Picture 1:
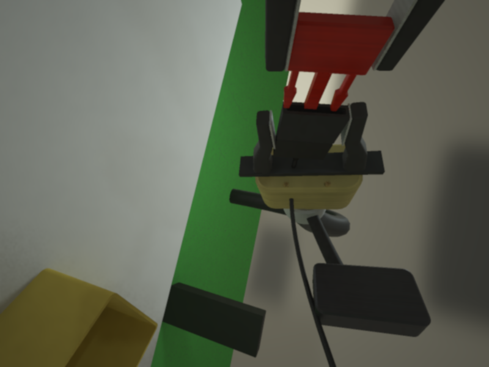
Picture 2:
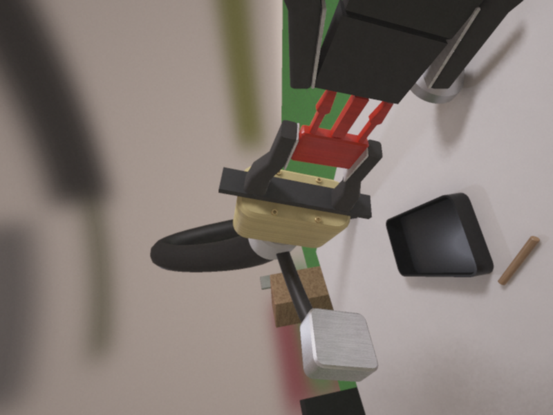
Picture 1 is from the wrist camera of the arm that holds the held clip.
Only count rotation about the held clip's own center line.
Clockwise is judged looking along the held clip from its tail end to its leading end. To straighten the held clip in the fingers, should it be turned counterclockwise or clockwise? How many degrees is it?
4° counterclockwise
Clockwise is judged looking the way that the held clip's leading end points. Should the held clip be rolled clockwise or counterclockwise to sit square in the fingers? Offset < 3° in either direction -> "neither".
counterclockwise
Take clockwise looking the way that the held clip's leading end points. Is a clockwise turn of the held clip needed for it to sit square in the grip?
no
